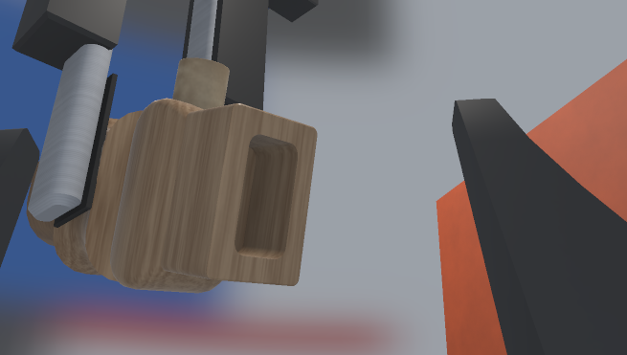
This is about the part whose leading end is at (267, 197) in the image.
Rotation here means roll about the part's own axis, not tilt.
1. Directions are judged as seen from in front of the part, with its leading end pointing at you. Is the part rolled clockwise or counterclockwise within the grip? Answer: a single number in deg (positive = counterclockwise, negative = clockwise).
+7
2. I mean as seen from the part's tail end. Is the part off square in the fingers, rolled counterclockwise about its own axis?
No
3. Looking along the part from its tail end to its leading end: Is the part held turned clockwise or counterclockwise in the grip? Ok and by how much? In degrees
Clockwise, 7°
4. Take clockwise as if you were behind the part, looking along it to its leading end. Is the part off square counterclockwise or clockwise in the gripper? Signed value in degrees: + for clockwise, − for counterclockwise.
+7
